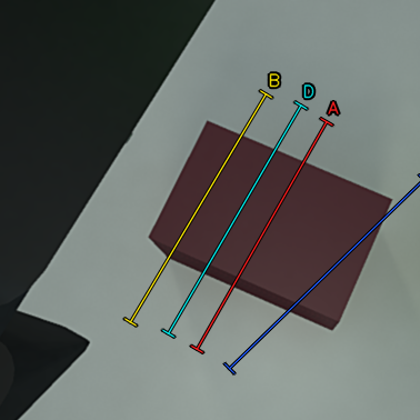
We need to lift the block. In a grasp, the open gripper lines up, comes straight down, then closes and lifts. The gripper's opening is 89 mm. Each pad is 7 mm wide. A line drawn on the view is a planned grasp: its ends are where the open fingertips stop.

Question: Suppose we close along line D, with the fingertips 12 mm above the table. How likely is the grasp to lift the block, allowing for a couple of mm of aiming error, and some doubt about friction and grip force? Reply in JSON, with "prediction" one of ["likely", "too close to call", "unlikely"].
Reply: {"prediction": "likely"}
